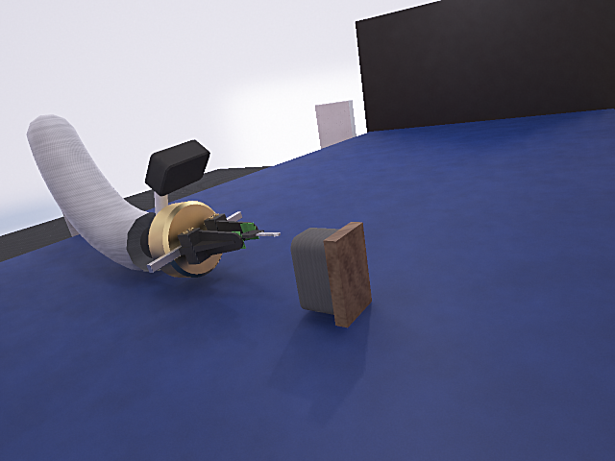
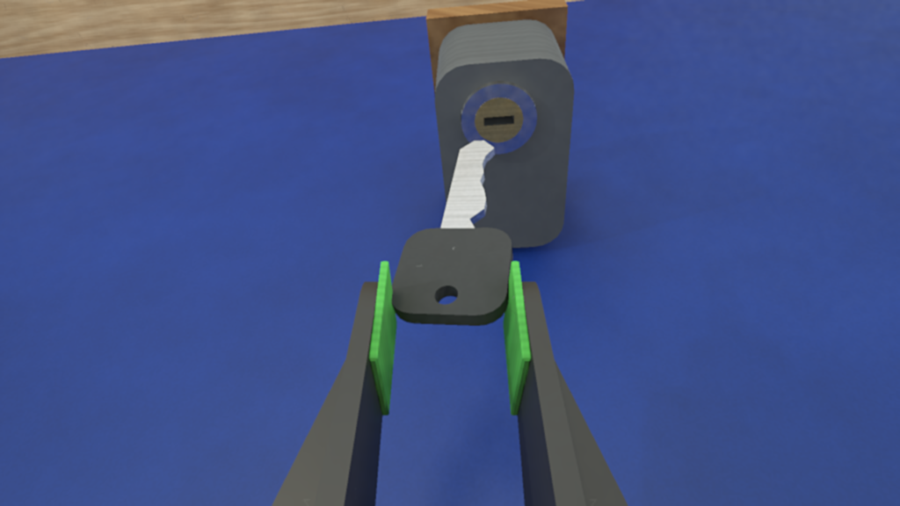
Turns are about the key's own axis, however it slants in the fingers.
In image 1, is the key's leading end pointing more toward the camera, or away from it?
toward
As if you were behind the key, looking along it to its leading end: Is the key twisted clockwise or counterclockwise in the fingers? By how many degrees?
counterclockwise, 10°
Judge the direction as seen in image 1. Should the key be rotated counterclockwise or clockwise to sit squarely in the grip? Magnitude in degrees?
counterclockwise, 10°
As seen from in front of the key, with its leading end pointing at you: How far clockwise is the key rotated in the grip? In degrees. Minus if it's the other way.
10
